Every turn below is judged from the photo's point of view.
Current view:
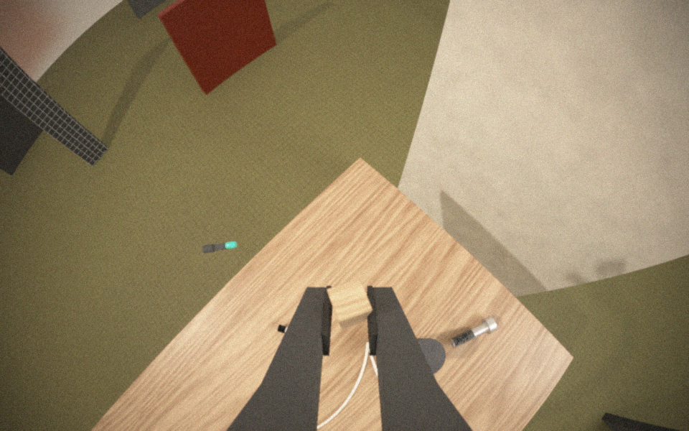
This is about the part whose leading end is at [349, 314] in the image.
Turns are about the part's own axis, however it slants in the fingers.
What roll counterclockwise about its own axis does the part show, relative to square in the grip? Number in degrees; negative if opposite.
20
